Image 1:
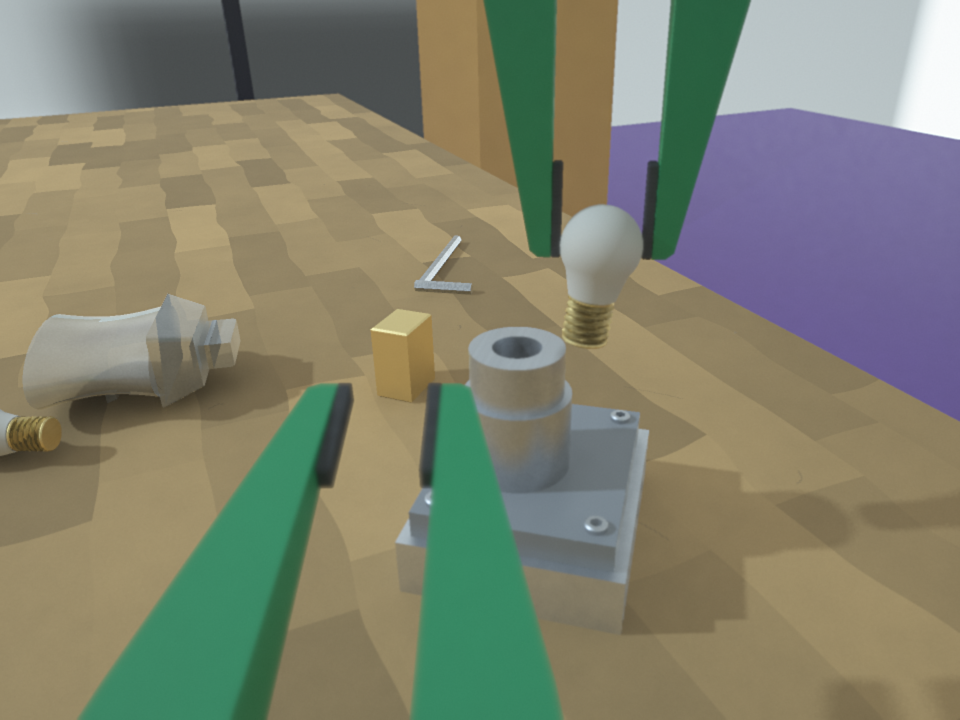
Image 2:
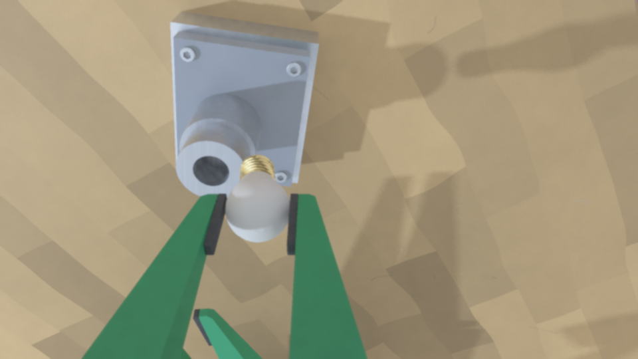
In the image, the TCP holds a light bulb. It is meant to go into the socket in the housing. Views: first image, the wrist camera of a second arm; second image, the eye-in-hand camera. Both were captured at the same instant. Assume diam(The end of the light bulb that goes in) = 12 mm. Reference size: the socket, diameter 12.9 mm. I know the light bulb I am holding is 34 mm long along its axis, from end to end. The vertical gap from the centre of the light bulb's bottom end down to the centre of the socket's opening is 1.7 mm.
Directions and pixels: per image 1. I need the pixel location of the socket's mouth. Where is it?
(517,347)

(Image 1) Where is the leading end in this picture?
(584,340)

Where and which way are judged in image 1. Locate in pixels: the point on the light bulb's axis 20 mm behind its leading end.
(597,264)

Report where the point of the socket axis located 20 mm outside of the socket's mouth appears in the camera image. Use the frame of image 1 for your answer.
(517,273)

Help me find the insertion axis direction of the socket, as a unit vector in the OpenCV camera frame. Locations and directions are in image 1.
[0.02, 0.89, 0.46]

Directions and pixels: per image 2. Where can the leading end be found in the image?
(257,168)

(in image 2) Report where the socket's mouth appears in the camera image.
(211,171)

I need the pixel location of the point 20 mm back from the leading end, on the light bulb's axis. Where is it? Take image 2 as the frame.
(258,200)

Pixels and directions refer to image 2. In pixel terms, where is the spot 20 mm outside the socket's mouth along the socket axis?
(198,206)

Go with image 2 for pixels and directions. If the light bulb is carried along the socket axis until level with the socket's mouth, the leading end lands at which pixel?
(257,166)

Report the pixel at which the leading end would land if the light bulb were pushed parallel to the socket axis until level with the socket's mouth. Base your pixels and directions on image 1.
(583,345)

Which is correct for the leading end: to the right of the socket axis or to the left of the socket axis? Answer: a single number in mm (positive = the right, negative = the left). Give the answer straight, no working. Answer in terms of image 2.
15.2

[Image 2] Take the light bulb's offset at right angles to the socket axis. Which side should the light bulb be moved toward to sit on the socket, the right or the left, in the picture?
left

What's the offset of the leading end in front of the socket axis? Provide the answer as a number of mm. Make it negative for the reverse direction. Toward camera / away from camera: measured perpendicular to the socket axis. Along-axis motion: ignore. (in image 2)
7.5

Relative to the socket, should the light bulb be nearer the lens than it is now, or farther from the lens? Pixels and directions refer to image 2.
Farther

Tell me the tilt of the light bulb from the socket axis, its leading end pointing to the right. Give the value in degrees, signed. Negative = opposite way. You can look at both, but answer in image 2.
-6

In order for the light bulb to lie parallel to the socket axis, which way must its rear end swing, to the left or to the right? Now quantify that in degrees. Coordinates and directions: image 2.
6° left

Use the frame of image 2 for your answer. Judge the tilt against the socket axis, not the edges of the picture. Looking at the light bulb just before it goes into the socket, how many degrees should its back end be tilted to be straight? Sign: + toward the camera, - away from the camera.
-5°

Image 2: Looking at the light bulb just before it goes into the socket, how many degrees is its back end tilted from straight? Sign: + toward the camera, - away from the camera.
+5°

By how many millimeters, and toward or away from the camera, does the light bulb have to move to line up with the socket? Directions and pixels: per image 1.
1.5 mm toward the camera.

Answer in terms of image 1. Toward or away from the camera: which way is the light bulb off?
Away from the camera
